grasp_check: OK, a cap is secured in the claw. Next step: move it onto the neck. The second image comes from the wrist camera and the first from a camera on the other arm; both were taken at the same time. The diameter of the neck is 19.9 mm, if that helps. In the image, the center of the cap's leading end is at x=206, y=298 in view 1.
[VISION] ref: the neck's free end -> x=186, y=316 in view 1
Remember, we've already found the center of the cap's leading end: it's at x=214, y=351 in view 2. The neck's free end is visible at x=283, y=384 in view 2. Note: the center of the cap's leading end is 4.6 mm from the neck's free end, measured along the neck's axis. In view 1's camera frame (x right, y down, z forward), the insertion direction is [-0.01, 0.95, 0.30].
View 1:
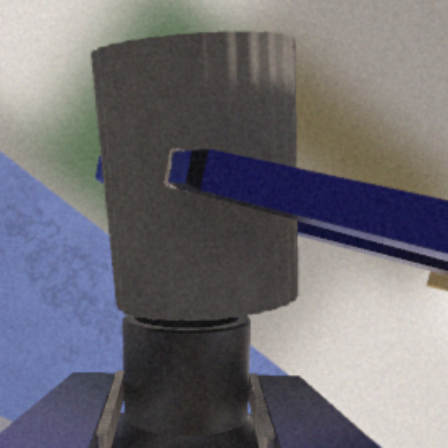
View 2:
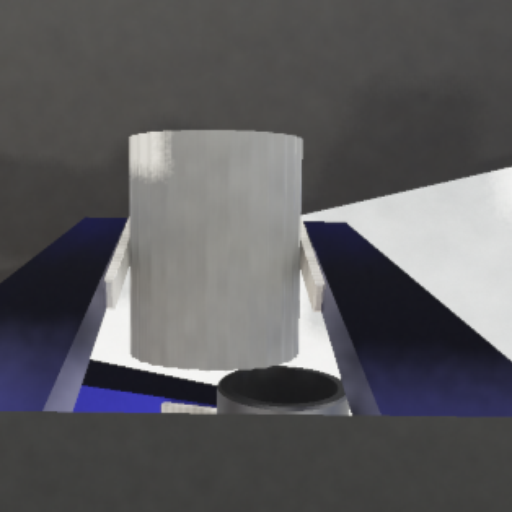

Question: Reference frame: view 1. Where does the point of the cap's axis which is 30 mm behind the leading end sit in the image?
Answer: x=193, y=63
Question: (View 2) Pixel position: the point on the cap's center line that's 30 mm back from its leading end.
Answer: x=215, y=151
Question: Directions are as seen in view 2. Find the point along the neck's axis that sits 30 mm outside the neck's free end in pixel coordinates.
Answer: x=289, y=184
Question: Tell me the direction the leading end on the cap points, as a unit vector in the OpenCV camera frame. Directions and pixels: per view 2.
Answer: [-0.01, 1.00, 0.06]
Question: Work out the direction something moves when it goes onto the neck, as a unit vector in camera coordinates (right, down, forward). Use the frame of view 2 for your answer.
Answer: [-0.02, 0.99, 0.14]
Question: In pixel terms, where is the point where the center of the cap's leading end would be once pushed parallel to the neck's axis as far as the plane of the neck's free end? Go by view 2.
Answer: x=213, y=381
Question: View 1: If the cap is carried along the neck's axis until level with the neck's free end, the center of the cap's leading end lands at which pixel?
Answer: x=206, y=331
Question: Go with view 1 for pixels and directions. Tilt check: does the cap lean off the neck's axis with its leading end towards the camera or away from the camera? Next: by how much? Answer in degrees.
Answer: away, 2°
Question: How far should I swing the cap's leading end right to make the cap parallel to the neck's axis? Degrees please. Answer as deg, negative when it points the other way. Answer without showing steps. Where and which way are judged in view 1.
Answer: -4
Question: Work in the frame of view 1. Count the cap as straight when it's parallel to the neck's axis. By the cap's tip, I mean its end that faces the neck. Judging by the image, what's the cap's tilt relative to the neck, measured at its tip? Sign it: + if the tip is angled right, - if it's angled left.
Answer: 4°
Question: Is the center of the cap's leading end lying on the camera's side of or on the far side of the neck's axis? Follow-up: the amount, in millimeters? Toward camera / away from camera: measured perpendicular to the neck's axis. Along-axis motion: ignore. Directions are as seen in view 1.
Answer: camera's side, 10.0 mm
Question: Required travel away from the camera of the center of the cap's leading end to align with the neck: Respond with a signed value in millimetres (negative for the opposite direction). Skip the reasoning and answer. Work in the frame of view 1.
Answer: 10.0
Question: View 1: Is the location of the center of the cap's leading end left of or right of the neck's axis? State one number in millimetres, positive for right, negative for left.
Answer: 2.9
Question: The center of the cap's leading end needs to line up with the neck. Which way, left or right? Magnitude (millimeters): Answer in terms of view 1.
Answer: left, 2.9 mm
